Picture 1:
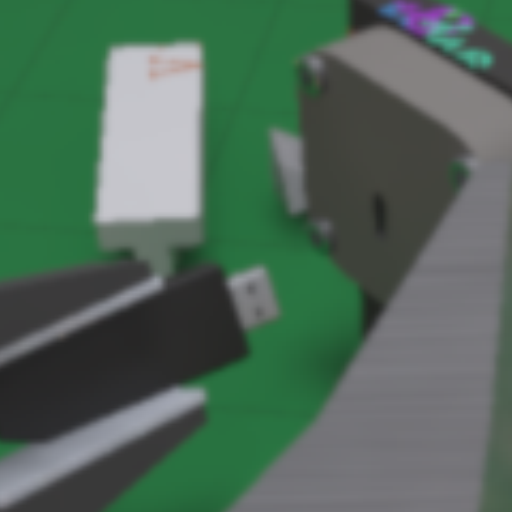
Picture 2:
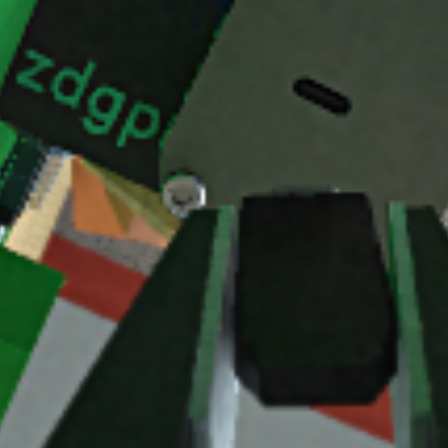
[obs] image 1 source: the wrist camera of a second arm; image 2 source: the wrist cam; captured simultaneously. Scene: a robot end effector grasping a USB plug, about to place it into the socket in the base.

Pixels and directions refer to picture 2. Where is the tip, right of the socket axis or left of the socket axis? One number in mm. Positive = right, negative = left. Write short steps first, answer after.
Tip at (303, 194), socket at (322, 96)
Gap along the axis ≈ 24.7 mm
Pushed straight in, it lands at (305, 127)
Its miss has a component of 16.5 px left
Scale that way ≈ 7.12 px/mm
Offset = 16.5 / 7.12 = 2.3 mm
Answer: -2.3
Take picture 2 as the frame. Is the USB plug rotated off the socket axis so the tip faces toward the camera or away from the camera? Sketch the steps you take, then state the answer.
If it were straight, the USB plug would be seen about 23° from end-on
It's seen about 21° from end-on
Its rear end leans 23 - 21 = 2° toward the camera, so its tip points away from the camera
Answer: Away
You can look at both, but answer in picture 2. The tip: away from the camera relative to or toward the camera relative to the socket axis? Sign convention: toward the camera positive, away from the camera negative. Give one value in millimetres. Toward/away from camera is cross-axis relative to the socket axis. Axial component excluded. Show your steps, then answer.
Picture 2: tip at (303, 194), socket at (322, 96)
Picture 1: tip at (270, 292), socket at (380, 217)
Let g be the gap along the axis, d the offset away from picture 2's camera, and s the offset to the right in picture 2
s ≈ -2.3 mm
In picture 2 it looks 11.8 mm out along the axis: 0.3 g + 0.95 d + 0.02 s = 11.8
In picture 1 it looks 19.4 mm out along the axis: 0.87 g - 0.49 d - 0.12 s = 19.4
Solving: g = 24.6 mm, d = 4.7 mm
Answer: -4.7
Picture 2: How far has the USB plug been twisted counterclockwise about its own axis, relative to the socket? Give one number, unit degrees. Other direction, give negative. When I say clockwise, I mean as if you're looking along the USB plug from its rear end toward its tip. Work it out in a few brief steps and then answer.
Across its tip, its midline runs from (269, 195) to (337, 193)
Matched to the socket, that would run from (273, 180) to (333, 209)
So it's rolled about 28° counterclockwise
Answer: 28
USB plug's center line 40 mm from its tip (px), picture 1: (20, 393)
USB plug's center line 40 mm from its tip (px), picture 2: (316, 356)
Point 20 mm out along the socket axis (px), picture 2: (322, 145)
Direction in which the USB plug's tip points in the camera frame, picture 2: [-0.04, -0.42, 0.91]
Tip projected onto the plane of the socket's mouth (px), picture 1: (401, 231)
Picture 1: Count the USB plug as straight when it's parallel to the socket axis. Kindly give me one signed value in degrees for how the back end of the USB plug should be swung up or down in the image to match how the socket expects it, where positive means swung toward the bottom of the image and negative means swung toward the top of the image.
+3°
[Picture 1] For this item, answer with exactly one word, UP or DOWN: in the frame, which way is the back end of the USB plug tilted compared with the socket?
UP
